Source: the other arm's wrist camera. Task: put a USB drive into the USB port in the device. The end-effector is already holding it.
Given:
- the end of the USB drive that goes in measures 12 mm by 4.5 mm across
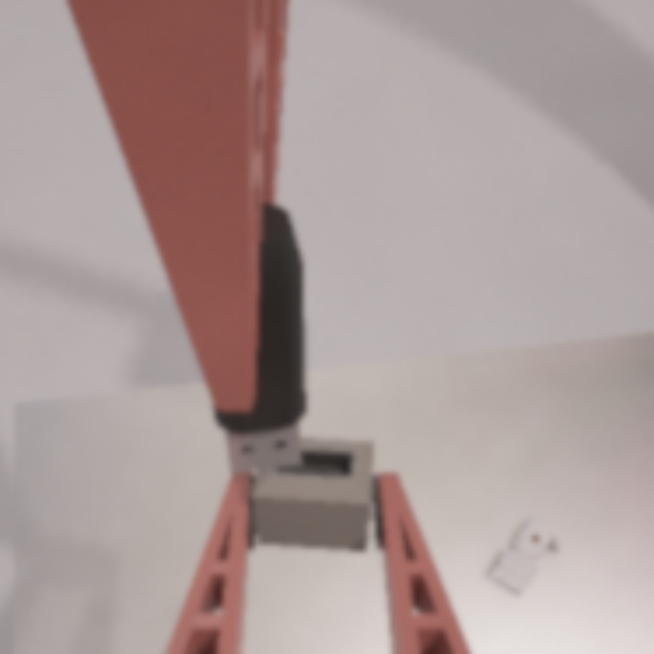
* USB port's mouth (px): (314, 462)
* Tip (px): (264, 460)
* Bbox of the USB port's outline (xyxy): [278, 450, 351, 475]
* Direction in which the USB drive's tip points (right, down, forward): [0.03, 0.65, 0.76]
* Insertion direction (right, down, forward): [0.03, 0.64, 0.77]
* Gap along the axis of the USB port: 4.6 mm
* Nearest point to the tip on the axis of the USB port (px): (314, 445)
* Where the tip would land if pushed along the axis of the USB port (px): (265, 477)
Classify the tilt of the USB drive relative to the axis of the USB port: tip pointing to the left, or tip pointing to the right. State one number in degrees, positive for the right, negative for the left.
0
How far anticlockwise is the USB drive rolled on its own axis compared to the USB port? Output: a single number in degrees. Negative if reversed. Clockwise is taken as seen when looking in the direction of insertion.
15
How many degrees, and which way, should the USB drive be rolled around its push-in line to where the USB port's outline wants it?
15° clockwise.
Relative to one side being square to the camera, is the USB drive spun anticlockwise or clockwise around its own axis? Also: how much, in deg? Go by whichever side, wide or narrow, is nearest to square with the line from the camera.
Anticlockwise, 4 deg
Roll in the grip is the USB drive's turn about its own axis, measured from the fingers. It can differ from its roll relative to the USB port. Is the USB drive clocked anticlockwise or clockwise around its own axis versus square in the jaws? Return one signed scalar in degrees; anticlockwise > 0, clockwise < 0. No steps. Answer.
15
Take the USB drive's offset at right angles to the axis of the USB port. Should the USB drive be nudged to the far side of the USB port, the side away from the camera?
Yes
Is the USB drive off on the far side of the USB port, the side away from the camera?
No
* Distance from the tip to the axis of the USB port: 9.0 mm
